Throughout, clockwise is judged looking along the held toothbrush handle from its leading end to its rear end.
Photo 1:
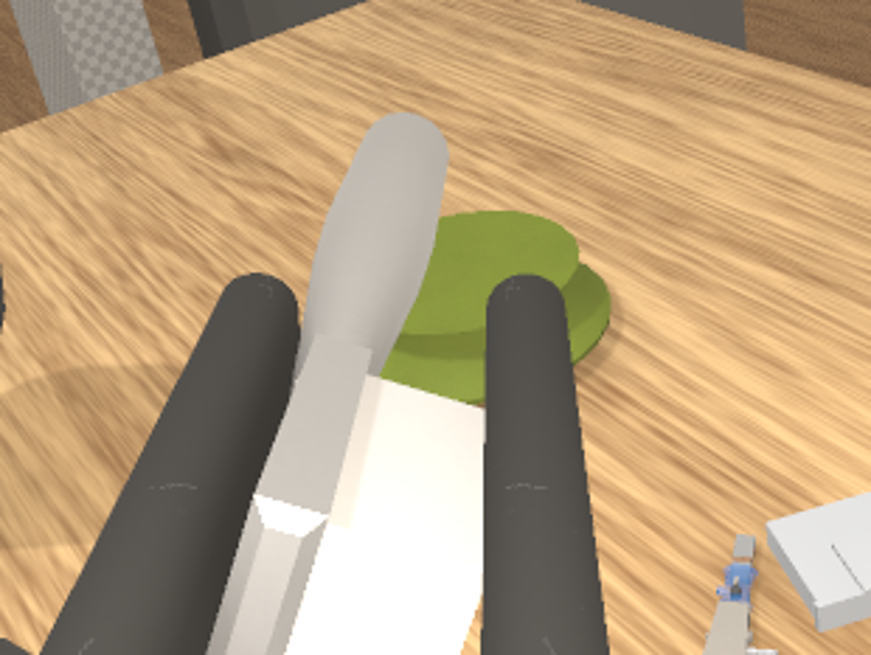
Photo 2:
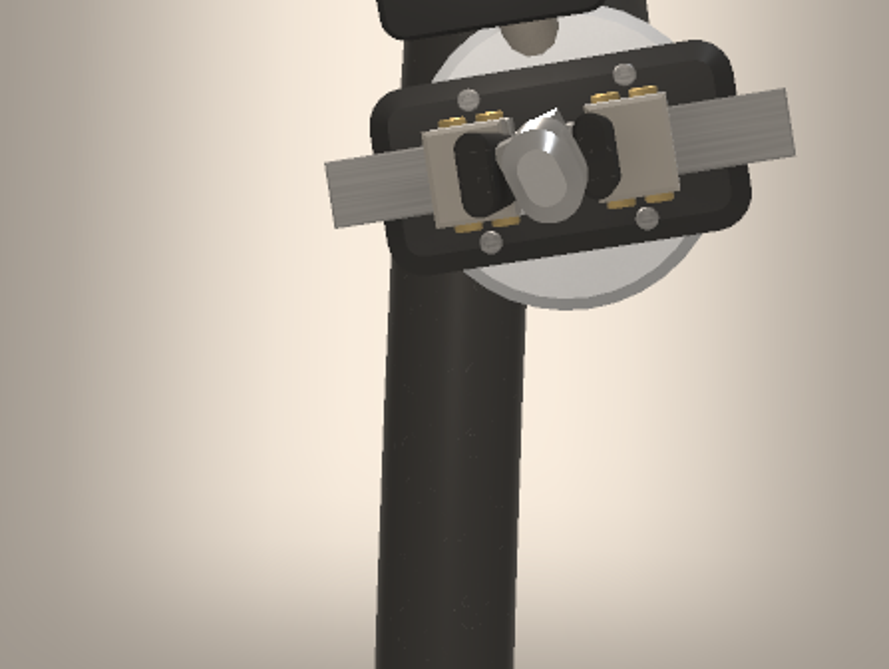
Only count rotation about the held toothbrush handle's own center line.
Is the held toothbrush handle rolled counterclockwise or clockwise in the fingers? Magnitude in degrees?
18 degrees counterclockwise

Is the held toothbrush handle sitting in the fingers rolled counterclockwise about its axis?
yes

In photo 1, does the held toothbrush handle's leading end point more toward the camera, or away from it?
away
